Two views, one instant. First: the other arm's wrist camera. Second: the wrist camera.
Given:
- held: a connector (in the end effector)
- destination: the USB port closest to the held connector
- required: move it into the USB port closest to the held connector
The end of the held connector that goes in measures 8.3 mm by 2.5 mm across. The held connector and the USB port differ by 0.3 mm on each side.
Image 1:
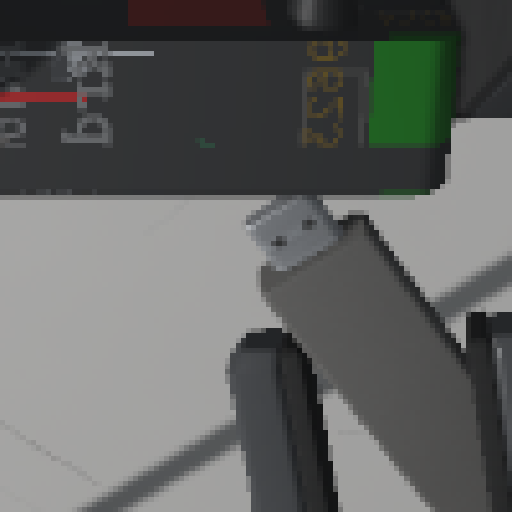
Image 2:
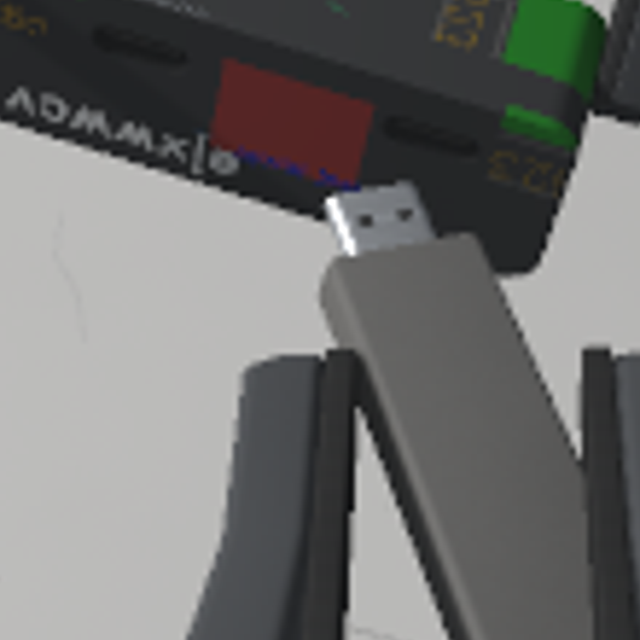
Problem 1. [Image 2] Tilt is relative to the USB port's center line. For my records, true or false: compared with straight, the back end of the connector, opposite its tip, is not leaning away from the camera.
False
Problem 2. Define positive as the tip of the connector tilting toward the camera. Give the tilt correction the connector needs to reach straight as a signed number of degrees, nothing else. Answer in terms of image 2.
-2
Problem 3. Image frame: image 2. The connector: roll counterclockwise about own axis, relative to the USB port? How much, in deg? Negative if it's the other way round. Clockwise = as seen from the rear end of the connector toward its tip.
-1
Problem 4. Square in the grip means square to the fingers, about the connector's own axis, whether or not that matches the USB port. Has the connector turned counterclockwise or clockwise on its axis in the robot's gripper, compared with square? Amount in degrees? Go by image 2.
14° clockwise
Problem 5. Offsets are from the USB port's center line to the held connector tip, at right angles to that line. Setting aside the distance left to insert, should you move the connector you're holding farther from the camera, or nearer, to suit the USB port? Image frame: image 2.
Nearer
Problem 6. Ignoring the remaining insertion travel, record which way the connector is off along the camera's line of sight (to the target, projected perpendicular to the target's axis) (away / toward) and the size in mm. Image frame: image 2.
Away, 3.2 mm
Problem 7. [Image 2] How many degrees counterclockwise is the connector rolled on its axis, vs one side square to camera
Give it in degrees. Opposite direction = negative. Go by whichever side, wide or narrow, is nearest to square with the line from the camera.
-25
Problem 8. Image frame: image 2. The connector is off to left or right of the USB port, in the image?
Left
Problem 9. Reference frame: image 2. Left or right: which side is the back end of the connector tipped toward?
Right
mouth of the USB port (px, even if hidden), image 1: [315, 170]
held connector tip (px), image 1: [275, 204]
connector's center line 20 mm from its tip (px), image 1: [373, 333]
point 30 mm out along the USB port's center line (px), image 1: [302, 418]
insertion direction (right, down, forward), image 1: [0.00, -0.94, -0.35]
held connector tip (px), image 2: [369, 196]
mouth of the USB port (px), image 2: [430, 139]
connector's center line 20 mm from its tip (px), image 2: [453, 396]
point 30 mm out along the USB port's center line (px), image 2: [339, 417]
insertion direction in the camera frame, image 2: [0.20, -0.58, 0.79]
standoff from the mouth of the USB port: 5.5 mm
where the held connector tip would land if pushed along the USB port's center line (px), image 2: [384, 151]
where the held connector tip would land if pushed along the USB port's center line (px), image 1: [277, 157]
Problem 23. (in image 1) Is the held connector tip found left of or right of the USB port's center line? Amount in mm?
3.9 mm left
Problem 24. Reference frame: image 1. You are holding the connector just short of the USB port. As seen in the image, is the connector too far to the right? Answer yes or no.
No
